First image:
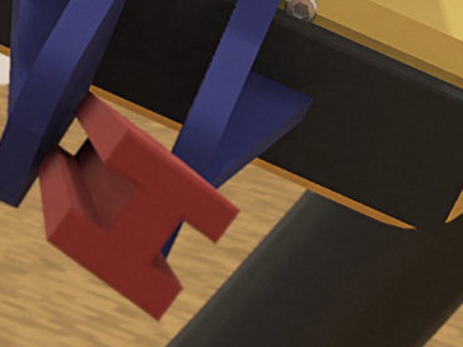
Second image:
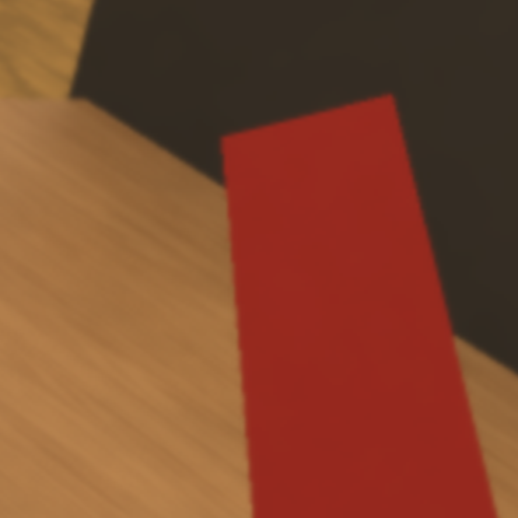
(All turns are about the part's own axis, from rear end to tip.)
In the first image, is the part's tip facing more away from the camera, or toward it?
toward
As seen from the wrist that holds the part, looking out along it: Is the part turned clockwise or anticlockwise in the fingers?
anticlockwise
